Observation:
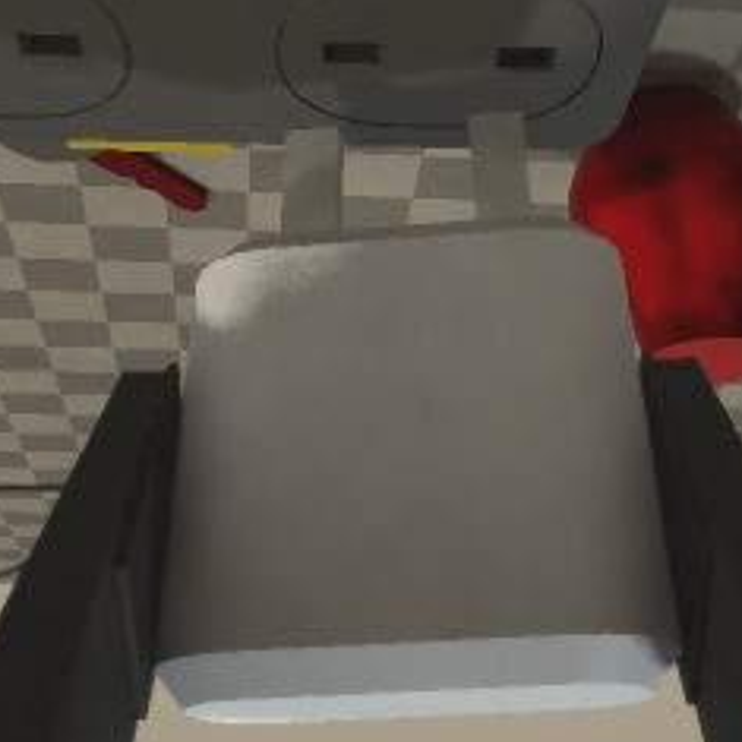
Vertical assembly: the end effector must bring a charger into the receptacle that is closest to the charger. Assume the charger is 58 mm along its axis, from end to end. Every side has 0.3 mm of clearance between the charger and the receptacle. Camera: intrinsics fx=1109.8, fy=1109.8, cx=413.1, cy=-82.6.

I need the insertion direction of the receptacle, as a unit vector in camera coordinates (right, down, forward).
[-0.02, -0.74, 0.67]

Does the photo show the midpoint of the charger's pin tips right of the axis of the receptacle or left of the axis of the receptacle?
Left

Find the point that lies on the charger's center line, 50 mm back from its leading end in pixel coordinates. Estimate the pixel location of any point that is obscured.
[414, 602]

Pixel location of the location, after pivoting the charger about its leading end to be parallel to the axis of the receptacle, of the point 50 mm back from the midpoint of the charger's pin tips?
[414, 602]

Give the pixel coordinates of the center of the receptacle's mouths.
[439, 57]

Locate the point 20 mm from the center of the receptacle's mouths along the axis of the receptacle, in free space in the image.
[446, 201]

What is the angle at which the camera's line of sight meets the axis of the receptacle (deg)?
55 degrees

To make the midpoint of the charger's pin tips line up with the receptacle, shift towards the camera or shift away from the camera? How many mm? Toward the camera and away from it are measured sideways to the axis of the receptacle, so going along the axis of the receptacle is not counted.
Towards, 0.3 mm

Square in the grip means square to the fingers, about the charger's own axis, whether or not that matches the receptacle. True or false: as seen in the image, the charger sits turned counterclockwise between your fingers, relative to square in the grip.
True

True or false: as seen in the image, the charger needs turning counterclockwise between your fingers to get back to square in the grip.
False

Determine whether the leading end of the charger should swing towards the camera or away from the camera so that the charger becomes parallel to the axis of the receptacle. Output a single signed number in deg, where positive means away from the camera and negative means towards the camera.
0

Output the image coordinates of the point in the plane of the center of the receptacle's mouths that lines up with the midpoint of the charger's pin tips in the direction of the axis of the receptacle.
[403, 60]

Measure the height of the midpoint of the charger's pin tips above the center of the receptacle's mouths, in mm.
9.7 mm

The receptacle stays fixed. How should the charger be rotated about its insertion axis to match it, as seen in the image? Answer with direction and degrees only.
clockwise 11 degrees

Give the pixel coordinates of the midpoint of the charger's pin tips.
[405, 125]

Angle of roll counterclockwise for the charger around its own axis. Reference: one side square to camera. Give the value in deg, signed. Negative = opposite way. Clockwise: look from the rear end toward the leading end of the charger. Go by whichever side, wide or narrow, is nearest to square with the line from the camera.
7

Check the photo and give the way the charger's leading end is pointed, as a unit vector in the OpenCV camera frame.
[-0.02, -0.74, 0.67]

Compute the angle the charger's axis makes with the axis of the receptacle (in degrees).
0 degrees
